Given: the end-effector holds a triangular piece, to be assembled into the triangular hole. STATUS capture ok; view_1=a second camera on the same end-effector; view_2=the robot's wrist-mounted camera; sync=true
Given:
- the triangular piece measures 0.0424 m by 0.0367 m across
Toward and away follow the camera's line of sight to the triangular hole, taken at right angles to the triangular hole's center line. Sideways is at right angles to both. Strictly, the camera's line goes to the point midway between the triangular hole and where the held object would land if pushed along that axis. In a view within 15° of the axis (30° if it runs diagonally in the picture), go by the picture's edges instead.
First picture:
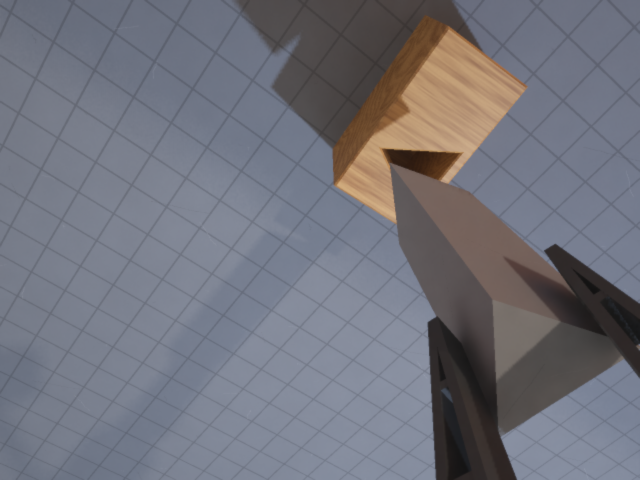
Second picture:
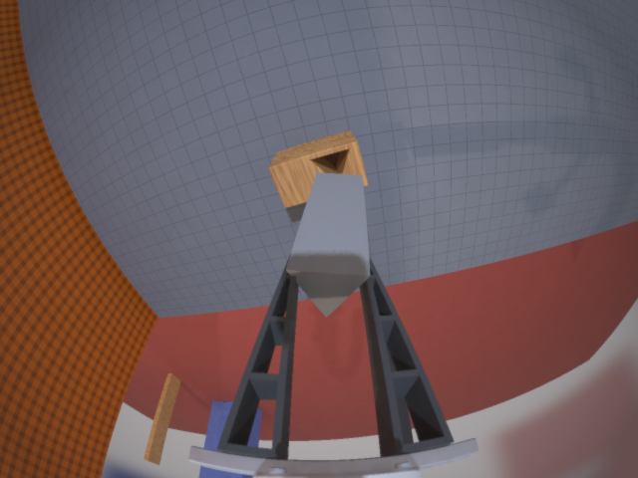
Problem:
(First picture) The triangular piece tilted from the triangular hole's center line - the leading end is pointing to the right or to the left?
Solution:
Left
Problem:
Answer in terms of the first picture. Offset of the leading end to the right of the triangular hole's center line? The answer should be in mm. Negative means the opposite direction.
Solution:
-4.8
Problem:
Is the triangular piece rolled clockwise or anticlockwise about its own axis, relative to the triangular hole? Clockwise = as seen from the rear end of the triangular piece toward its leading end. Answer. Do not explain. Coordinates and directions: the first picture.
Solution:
Clockwise
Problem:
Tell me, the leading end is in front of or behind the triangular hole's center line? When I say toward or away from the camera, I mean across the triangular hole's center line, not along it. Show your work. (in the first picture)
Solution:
The first picture: leading end at [419, 200], triangular hole at [417, 172]
The second picture: leading end at [338, 185], triangular hole at [332, 165]
Let g be the gap along the axis, d the offset away from the first picture's camera, and s the offset to the right in the first picture
s ≈ -4.8 mm
In the first picture it looks 12.4 mm out along the axis: 0.38 g + 0.92 d + 0.02 s = 12.4
In the second picture it looks 20.1 mm out along the axis: 0.31 g - 0.87 d - 0.38 s = 20.1
Solving: g = 45.0 mm, d = -5.0 mm
So: In front
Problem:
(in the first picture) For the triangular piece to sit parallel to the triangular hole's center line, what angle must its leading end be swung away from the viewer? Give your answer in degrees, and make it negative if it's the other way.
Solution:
-3
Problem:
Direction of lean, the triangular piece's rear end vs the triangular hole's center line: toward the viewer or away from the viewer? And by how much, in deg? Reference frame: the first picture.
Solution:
Toward, 3°
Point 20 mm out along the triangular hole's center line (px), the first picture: [423, 186]
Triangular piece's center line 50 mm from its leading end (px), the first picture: [448, 239]
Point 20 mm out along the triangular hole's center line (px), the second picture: [333, 171]
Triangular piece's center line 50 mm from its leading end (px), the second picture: [336, 211]
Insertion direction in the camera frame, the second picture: [0.00, -0.61, 0.79]
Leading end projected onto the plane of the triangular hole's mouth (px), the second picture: [336, 170]
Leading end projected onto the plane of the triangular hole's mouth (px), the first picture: [406, 168]
